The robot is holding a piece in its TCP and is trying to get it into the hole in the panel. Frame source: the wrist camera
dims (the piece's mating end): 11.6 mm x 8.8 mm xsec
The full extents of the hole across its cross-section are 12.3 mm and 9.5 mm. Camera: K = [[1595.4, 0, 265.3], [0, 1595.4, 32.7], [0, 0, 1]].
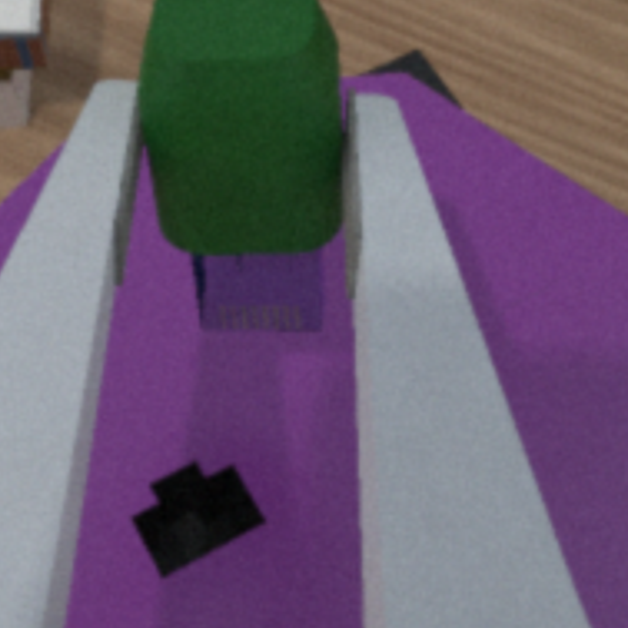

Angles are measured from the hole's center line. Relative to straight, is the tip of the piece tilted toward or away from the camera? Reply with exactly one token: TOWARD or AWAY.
TOWARD

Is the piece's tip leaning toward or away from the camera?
It's leaning toward the camera.

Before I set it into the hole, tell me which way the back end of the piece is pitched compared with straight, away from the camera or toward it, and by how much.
Away from the camera by 11°

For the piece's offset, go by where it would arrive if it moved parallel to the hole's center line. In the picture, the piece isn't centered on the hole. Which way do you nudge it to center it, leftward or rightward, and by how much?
Leftward, 5 mm

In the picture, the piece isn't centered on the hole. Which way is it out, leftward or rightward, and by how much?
Rightward, 5 mm

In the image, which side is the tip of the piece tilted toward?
Right

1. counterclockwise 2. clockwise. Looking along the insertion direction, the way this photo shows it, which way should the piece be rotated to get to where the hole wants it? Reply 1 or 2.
1

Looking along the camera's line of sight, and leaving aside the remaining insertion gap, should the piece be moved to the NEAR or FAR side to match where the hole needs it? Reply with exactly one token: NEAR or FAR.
NEAR

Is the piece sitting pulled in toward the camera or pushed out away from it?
Pushed out away from the camera, 13 mm.

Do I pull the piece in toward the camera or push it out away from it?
Pull it in toward the camera, 13 mm.
